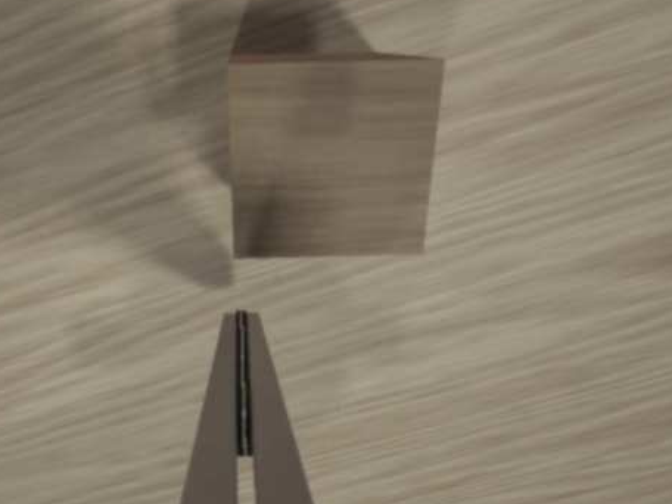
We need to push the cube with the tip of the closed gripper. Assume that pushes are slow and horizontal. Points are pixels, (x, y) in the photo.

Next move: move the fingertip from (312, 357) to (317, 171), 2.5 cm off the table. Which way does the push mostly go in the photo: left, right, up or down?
up

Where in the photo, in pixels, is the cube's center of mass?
(313, 141)

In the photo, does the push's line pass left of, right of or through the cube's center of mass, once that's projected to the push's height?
Through it

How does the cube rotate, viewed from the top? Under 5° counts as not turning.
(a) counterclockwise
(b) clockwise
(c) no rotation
c
